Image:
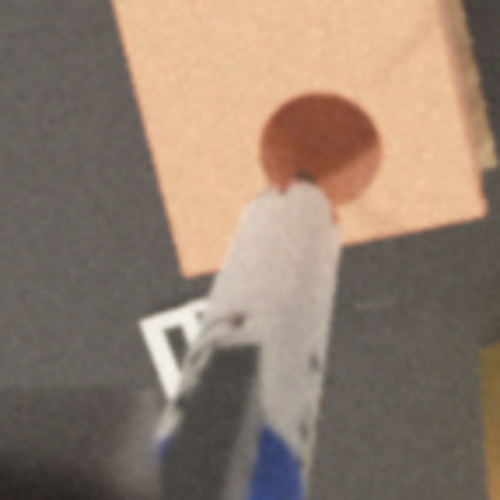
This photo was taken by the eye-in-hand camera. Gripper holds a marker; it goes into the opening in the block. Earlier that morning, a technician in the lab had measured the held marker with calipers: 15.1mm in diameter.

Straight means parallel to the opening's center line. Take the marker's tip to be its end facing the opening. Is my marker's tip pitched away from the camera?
Yes.

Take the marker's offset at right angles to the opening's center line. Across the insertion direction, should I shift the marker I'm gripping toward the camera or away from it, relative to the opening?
I should shift it toward the camera.

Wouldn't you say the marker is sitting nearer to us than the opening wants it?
No

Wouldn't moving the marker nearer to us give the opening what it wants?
Yes

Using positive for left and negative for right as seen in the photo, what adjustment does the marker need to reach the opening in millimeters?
-2.0 mm
